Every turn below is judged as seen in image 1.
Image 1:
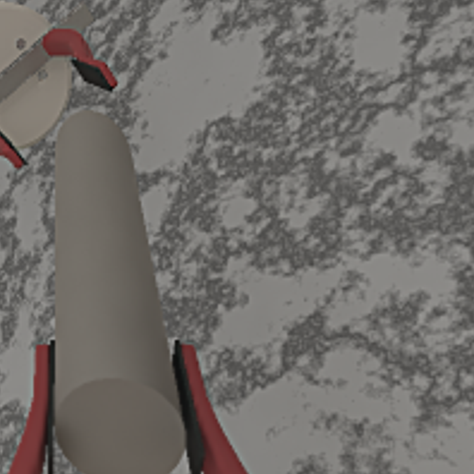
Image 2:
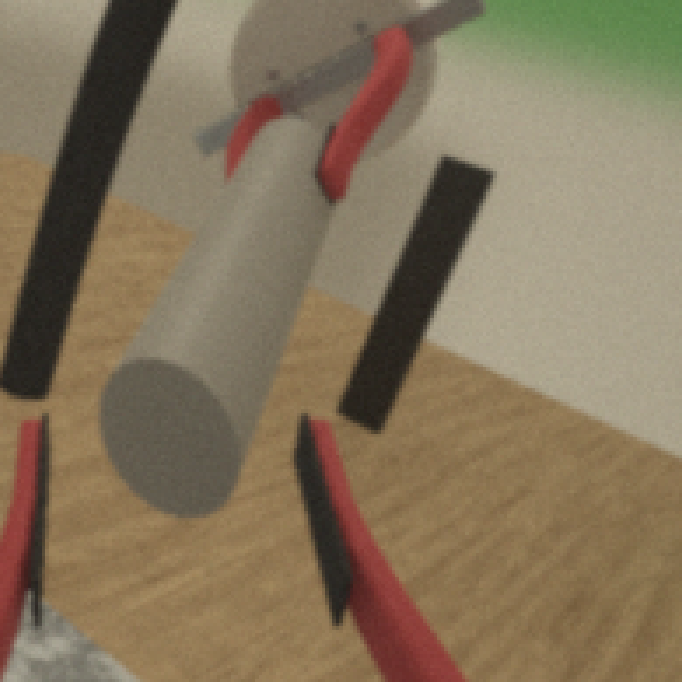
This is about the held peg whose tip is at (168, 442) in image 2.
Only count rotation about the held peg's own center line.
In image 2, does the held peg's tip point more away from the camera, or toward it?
Toward
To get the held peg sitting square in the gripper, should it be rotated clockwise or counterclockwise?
Clockwise
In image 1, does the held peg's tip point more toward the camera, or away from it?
Away
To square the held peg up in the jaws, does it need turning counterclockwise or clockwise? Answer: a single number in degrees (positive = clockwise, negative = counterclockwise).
+20
